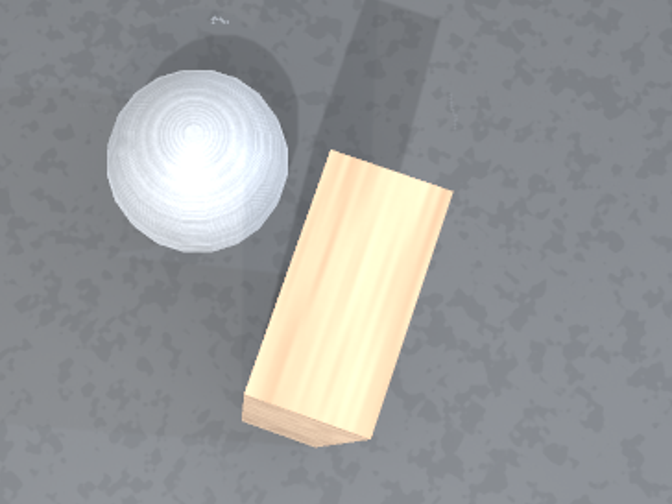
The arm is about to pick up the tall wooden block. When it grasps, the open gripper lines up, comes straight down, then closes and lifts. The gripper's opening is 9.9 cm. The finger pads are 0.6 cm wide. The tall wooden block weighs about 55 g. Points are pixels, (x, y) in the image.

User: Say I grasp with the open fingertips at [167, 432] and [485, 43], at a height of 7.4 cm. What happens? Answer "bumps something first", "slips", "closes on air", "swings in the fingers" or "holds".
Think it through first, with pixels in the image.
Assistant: Way in: clear.
The fingers overlap it by 3.7 cm from their tips.
They meet a corner or a slope.
That's too steep for friction to hold.
Answer: slips
